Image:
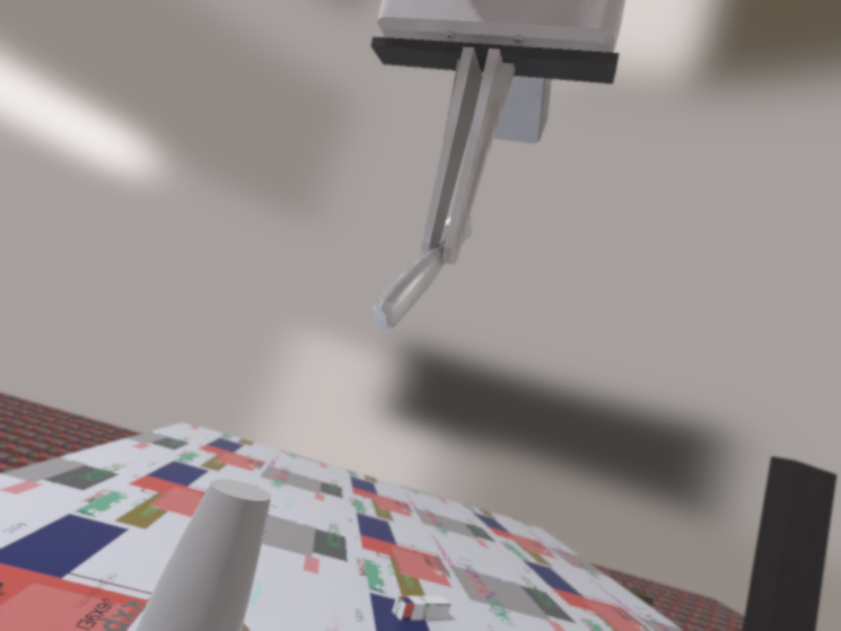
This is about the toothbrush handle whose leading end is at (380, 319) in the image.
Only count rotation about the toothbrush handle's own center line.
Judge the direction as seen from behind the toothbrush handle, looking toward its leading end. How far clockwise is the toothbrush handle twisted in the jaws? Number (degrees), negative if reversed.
+7

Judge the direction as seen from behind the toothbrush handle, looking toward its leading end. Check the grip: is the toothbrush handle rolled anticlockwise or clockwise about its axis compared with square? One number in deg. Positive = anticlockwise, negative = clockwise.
-7

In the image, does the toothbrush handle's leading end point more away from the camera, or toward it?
Toward
